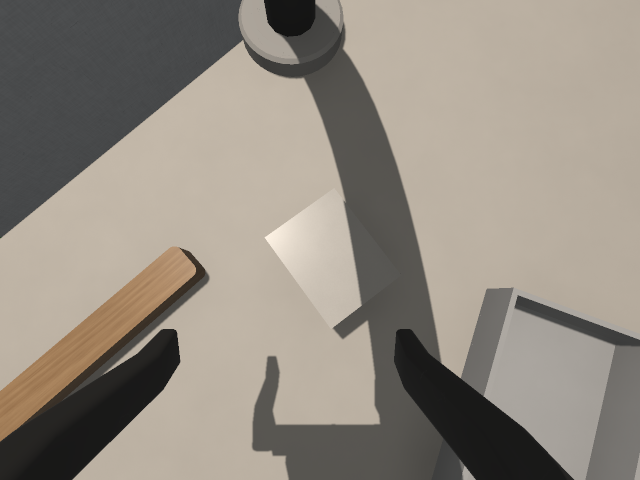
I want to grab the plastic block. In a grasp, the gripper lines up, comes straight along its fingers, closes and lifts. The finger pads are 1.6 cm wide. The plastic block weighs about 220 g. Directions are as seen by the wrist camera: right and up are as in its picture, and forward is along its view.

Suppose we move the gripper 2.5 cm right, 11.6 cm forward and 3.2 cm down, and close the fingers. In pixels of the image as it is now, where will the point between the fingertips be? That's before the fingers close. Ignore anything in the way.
[336, 342]

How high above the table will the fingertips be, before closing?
2.1 cm

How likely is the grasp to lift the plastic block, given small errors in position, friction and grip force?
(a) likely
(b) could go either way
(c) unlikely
c

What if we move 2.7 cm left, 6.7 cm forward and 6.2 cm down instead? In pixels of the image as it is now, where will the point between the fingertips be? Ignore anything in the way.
[251, 416]

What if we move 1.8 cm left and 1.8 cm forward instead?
[252, 334]

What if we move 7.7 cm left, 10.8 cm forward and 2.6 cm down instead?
[192, 337]

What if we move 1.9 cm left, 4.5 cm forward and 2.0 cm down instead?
[259, 359]

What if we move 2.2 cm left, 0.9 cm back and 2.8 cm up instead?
[224, 279]

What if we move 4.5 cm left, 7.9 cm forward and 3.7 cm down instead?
[226, 368]

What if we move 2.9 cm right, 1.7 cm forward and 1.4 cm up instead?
[354, 303]
